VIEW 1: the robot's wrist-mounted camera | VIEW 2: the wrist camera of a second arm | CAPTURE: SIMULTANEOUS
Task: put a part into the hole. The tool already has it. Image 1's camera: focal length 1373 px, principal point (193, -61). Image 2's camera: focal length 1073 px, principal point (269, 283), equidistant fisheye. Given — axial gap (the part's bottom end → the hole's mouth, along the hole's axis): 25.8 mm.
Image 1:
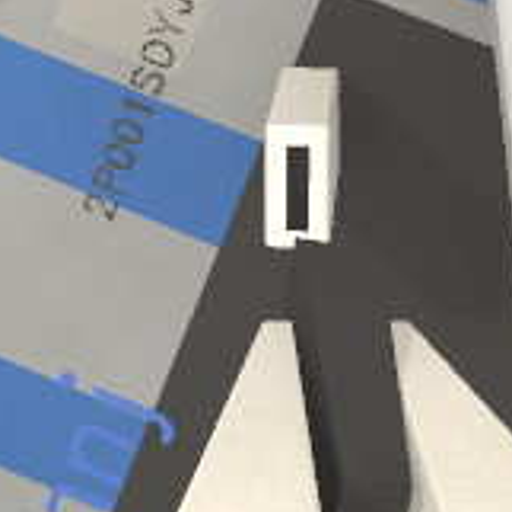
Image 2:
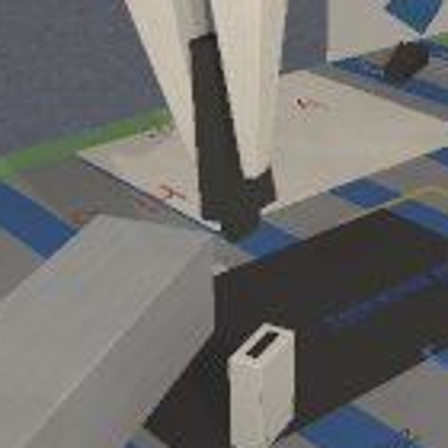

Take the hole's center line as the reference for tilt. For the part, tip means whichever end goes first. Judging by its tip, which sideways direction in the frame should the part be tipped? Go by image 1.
Right
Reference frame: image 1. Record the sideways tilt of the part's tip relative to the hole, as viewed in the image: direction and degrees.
Left, 8°
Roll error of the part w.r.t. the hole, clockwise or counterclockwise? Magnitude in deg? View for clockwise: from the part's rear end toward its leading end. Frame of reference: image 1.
10 degrees clockwise
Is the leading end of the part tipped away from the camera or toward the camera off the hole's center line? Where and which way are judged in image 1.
Away
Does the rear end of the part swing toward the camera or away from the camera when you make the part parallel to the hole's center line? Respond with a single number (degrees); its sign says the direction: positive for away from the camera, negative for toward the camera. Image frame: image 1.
2
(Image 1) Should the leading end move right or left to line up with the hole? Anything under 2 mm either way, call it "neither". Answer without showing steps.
Left
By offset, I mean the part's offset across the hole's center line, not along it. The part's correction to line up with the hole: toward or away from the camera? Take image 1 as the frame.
Away
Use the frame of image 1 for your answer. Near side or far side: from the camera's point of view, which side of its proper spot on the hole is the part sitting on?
Near side
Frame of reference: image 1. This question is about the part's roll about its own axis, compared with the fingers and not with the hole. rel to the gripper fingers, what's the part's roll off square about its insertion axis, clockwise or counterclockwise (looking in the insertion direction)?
clockwise
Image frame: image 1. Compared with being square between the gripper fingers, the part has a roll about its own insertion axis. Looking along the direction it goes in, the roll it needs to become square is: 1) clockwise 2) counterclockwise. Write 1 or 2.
2
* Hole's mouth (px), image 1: (297, 188)
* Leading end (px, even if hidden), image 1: (321, 282)
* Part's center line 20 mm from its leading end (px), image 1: (338, 376)
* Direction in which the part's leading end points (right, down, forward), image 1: [0.01, -0.20, 0.98]
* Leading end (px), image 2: (243, 235)
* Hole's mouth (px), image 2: (262, 344)
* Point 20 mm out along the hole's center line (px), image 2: (263, 264)
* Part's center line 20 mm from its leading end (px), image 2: (230, 147)
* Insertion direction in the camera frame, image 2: [-0.01, 0.87, 0.49]
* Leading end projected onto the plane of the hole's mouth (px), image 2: (244, 339)
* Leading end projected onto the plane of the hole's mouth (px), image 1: (333, 189)
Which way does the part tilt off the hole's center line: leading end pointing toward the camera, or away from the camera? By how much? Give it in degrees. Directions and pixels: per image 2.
3 degrees toward
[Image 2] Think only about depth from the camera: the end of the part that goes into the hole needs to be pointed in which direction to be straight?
Away from the camera
